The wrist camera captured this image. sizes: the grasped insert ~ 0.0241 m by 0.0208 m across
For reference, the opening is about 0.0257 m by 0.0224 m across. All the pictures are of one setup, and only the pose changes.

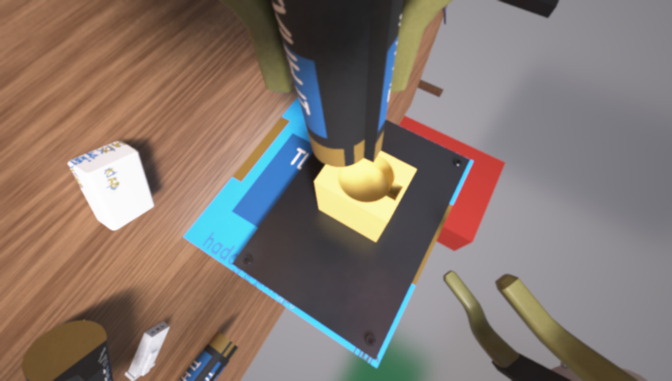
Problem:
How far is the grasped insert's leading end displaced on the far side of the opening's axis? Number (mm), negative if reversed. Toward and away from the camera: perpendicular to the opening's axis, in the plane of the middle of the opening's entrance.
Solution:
3.1
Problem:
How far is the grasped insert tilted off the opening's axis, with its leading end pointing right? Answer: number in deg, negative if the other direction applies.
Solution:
4
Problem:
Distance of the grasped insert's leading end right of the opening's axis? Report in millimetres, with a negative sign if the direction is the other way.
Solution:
-10.6
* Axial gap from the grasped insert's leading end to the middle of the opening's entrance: 17.9 mm

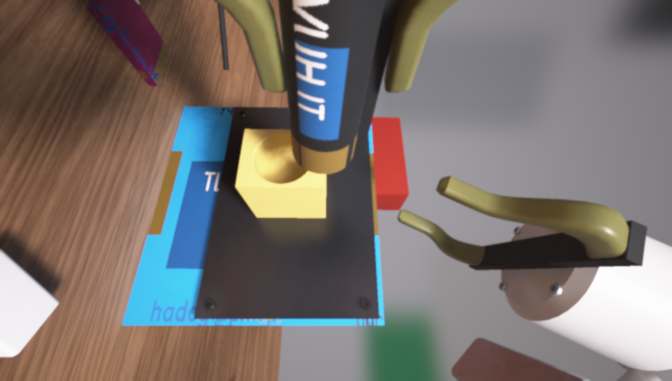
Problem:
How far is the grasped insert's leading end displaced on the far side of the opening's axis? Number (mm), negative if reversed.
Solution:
-7.1
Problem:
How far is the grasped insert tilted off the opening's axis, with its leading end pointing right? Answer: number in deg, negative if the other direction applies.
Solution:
-4
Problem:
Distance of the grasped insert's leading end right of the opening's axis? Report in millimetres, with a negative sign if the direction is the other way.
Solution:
14.8
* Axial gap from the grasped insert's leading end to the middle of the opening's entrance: 12.3 mm

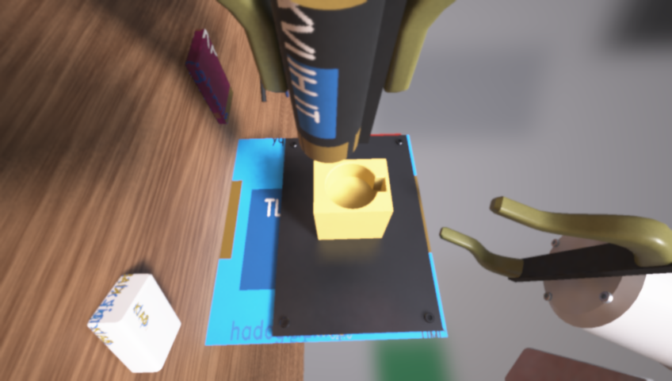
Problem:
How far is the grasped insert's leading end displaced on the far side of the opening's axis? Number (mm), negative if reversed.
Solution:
3.1
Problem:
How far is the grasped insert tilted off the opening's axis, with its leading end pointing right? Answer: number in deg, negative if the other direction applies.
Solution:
-2
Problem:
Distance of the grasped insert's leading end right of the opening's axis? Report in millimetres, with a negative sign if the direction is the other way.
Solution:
-9.4
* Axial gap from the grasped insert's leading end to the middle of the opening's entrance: 28.4 mm

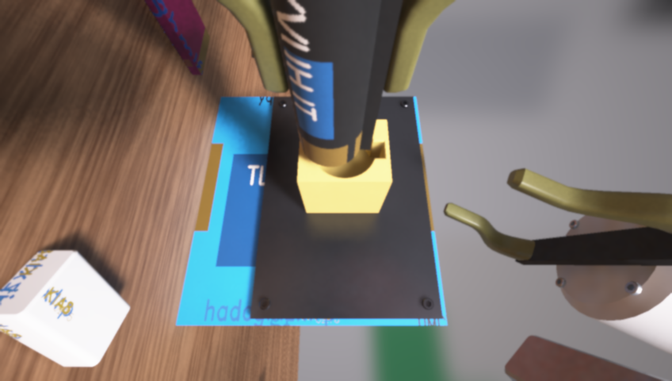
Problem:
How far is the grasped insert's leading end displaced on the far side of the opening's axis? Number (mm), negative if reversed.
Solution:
0.7
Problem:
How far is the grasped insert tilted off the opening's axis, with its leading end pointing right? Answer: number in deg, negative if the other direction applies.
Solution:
0
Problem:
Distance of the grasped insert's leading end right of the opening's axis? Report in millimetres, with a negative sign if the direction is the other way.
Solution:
-4.7
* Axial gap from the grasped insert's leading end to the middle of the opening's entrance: 4.7 mm

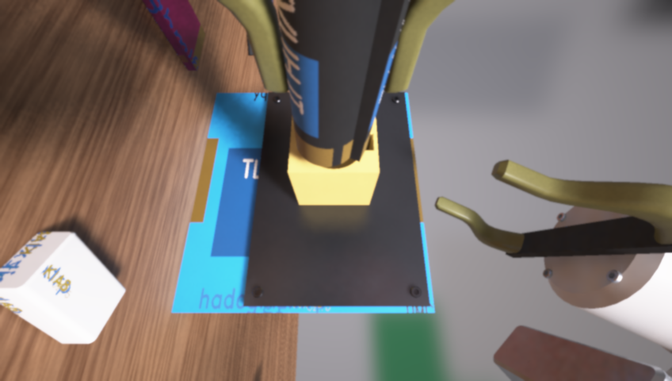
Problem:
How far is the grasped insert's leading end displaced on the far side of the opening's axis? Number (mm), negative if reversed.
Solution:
-3.6
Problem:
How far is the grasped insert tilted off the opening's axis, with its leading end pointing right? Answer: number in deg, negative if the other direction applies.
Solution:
-3
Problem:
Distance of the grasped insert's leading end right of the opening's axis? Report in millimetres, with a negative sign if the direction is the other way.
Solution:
-2.7
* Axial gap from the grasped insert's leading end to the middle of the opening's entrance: 6.6 mm

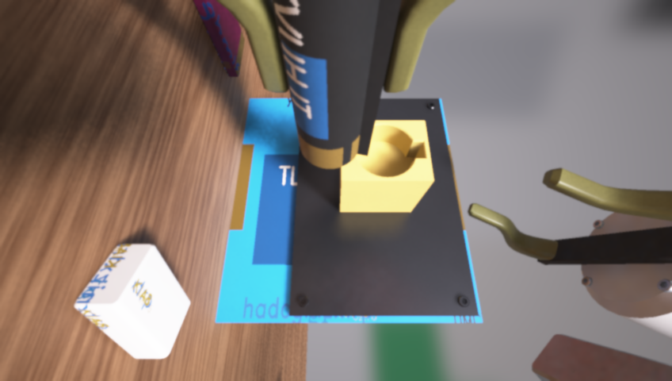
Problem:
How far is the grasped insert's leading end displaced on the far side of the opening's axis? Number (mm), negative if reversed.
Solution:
-4.5
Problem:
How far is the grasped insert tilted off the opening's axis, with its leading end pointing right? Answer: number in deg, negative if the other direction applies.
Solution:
0
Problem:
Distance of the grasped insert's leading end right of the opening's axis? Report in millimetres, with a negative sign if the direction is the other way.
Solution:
-19.8
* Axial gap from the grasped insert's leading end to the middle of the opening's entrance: 6.8 mm
